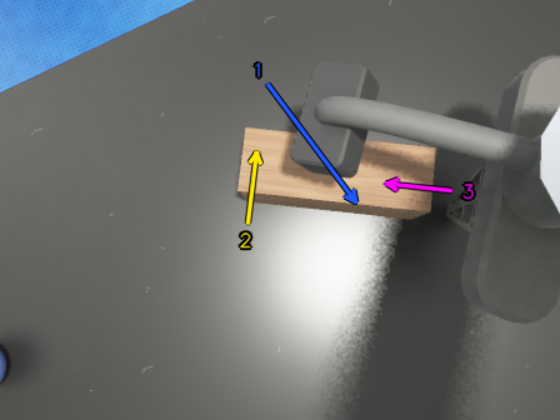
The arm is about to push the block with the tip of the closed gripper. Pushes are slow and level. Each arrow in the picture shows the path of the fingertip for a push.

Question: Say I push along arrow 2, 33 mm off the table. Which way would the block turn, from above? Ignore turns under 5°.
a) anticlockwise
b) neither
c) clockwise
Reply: c
